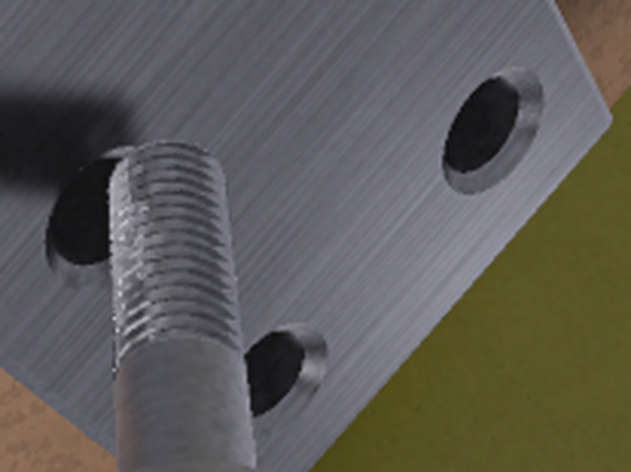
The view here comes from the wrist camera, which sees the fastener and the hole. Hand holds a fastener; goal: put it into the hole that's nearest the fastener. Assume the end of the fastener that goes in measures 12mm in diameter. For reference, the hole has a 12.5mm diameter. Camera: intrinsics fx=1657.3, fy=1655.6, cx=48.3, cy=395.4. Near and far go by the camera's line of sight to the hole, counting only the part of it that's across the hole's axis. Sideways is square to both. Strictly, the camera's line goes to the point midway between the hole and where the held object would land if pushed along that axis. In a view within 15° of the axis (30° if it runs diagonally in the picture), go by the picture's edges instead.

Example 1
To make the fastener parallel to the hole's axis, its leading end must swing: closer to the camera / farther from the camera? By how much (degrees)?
Closer, 20 degrees
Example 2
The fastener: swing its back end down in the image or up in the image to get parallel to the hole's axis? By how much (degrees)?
Up, 28 degrees
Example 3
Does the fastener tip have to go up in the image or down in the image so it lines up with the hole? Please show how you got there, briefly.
Leading end at (167, 183), hole at (112, 220)
Gap along the axis ≈ 4.3 mm
Pushed straight in, it lands at (142, 166)
Its miss has a component of 61.9 px up in the image
Scale that way ≈ 9.82 px/mm
Offset = 61.9 / 9.82 = 6.3 mm
Final answer: Down
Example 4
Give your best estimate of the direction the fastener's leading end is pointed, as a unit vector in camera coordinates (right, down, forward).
[0.01, -0.70, 0.72]
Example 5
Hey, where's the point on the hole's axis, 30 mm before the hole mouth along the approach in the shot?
(300, 363)
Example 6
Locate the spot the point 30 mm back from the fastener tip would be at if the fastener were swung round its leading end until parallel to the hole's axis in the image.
(369, 326)
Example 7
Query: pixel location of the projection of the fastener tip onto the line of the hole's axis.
(136, 238)
